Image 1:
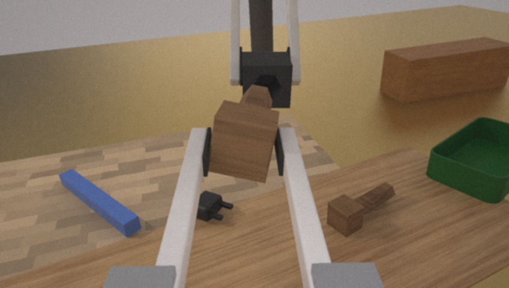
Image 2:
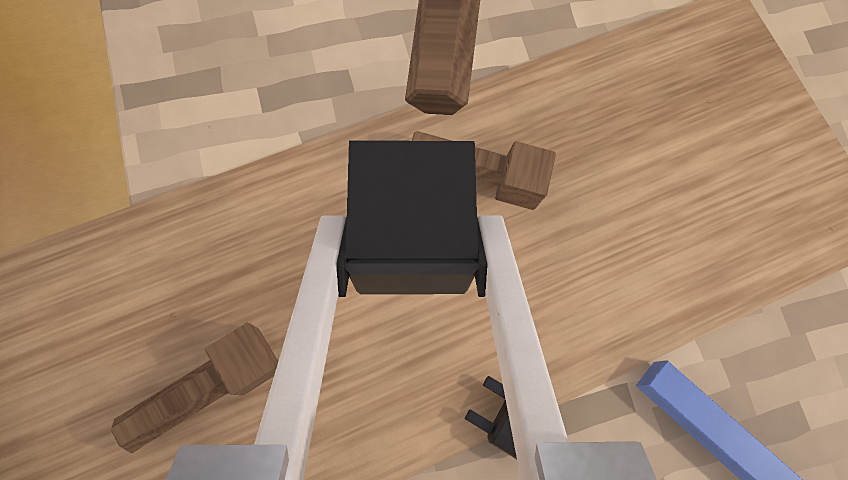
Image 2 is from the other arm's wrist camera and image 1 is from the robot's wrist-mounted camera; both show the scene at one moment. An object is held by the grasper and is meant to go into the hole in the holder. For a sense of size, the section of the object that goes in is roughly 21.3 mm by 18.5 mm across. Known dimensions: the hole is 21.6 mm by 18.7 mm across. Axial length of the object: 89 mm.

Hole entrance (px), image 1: (267, 87)
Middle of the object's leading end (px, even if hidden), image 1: (257, 98)
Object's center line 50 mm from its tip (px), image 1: (249, 123)
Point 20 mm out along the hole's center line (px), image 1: (268, 97)
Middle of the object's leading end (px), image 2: (435, 104)
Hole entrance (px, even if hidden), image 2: (411, 163)
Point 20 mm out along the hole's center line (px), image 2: (411, 106)
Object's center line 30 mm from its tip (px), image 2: (446, 22)
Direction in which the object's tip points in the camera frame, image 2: [-0.13, 0.98, -0.17]
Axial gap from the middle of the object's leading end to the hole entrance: 21 mm
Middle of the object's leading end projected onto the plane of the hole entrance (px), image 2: (436, 163)
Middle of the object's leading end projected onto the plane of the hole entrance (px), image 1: (256, 87)
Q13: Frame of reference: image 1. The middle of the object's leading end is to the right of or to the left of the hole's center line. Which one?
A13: Left
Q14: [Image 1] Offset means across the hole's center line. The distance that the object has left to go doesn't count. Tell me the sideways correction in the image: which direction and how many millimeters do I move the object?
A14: Right, 8 mm
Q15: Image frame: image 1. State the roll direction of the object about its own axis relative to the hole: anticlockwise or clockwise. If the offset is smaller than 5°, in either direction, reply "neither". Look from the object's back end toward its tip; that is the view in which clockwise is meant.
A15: Clockwise
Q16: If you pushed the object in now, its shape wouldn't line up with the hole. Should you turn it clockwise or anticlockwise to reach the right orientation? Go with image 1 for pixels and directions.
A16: Turn it anticlockwise.
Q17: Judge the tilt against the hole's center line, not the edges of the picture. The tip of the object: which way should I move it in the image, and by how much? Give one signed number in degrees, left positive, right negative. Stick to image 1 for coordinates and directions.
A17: 7°
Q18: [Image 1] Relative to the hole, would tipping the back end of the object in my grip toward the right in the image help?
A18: Yes
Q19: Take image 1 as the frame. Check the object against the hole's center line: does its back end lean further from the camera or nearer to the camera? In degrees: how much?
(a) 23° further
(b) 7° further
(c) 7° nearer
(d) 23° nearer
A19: c
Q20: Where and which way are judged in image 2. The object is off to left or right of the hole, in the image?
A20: Right
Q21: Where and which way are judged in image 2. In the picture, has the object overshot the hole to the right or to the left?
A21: It has overshot to the right.
